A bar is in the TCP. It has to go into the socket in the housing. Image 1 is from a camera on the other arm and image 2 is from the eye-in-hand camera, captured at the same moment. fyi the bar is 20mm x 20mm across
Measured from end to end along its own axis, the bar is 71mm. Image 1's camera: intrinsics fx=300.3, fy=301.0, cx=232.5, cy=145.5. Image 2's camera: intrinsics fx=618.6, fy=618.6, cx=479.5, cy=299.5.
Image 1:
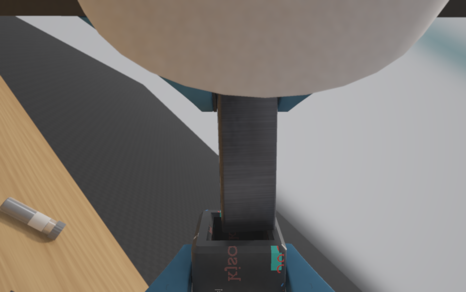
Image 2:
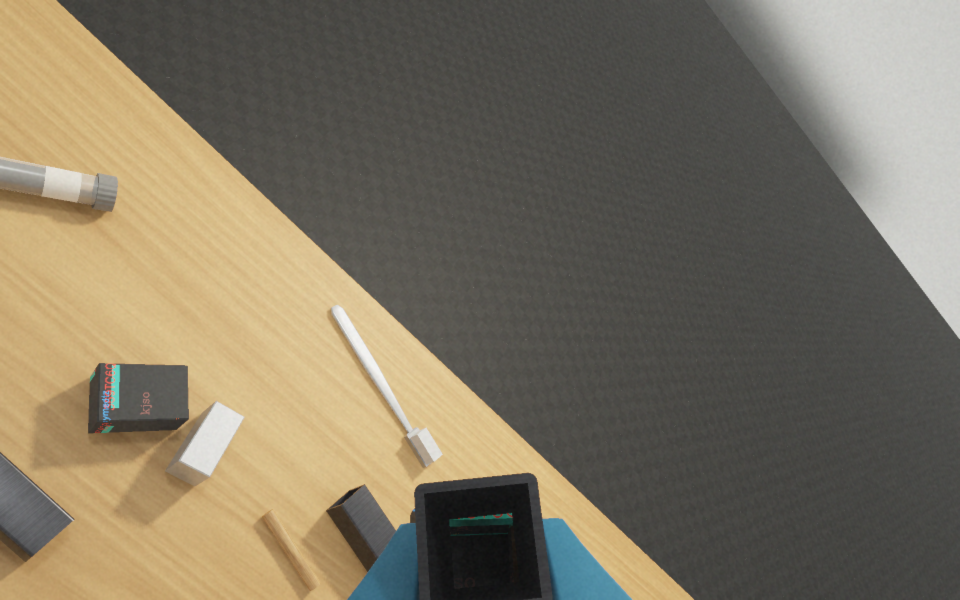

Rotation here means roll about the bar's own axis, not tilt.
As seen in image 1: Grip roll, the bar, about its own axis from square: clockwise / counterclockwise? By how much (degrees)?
Counterclockwise, 3.6 degrees
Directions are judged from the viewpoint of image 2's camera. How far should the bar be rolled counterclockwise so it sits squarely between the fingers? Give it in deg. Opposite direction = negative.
-3.6
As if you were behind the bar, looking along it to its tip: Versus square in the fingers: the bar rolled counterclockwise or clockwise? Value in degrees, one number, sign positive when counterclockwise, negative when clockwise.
3.6
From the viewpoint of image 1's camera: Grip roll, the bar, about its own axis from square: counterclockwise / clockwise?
Counterclockwise
